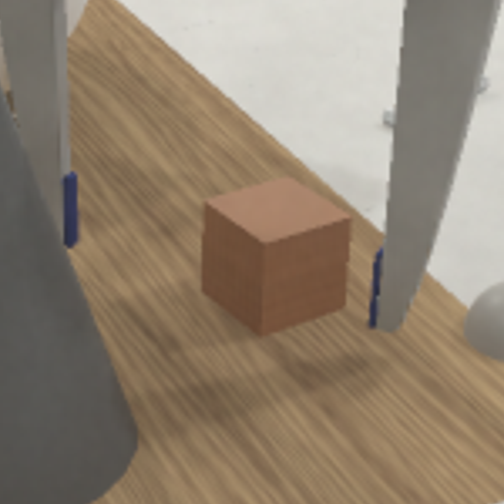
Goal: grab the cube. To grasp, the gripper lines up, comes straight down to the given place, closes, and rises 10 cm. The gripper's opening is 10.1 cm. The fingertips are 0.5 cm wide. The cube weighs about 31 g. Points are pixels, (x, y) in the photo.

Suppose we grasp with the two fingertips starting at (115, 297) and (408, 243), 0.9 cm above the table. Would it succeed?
Yes
